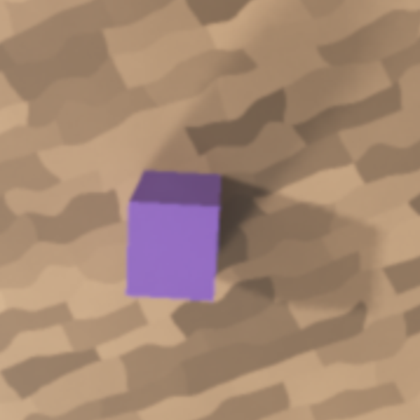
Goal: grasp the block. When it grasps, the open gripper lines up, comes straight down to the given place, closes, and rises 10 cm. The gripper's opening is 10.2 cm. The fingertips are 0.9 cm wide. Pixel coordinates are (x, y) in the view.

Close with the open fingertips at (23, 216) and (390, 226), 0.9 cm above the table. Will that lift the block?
Yes.
